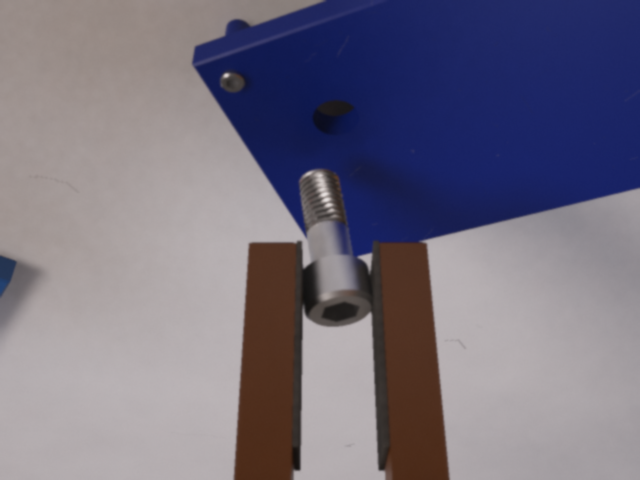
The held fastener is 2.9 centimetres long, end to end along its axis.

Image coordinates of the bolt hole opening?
(335, 118)
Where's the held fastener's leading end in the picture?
(318, 180)
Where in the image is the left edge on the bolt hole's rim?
(312, 118)
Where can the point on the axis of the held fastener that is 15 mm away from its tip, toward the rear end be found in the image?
(329, 244)
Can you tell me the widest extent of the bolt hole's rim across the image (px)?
46
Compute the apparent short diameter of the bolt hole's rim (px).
35
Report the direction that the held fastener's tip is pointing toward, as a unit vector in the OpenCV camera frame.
[-0.13, -0.82, 0.56]
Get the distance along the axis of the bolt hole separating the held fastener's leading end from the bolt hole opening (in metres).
0.0084
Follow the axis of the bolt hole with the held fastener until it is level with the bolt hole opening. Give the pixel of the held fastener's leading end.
(319, 150)
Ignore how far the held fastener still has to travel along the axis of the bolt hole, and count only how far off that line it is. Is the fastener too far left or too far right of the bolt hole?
left
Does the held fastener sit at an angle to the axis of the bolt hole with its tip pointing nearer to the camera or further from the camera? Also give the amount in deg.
5.1° nearer
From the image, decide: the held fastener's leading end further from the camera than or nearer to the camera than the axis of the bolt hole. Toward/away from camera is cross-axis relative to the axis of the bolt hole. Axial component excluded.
Further
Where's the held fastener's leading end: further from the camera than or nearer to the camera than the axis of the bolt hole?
Further
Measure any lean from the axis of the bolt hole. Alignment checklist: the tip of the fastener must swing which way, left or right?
right
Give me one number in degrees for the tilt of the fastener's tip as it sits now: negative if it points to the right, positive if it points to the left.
+7.4°
